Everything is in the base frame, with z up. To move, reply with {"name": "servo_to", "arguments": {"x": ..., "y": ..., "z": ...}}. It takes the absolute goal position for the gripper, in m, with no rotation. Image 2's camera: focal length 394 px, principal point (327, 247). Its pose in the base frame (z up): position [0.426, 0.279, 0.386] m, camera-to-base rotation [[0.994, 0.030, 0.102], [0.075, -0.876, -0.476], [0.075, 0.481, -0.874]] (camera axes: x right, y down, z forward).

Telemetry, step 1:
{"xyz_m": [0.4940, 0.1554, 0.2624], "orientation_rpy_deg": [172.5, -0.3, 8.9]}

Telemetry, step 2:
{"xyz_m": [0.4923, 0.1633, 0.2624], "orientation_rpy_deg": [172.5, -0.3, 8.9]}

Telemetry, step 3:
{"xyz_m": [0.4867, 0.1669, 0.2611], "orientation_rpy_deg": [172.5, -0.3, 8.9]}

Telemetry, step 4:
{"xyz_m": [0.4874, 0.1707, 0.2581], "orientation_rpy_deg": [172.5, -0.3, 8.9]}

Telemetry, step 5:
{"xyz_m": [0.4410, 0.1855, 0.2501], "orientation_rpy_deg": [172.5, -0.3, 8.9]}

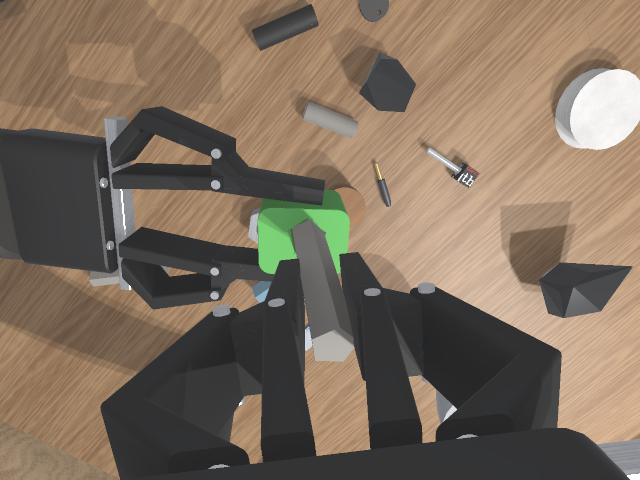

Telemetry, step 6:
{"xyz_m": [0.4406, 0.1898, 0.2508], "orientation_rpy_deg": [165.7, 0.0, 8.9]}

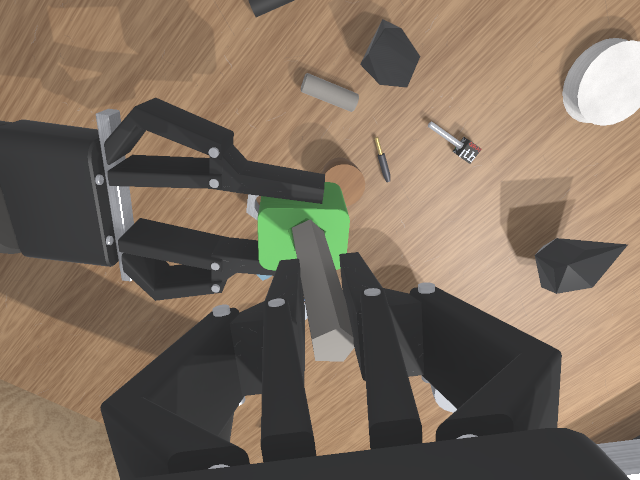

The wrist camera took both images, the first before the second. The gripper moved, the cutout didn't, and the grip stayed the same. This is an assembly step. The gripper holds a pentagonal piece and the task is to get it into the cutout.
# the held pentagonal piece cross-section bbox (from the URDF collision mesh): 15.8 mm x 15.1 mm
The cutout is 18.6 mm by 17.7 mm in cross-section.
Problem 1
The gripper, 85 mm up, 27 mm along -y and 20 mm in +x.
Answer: {"name": "servo_to", "arguments": {"x": 0.4606, "y": 0.1628, "z": 0.3358}}
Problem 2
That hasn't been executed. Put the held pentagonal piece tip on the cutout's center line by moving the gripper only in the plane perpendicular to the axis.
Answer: {"name": "servo_to", "arguments": {"x": 0.4406, "y": 0.1857, "z": 0.2507}}
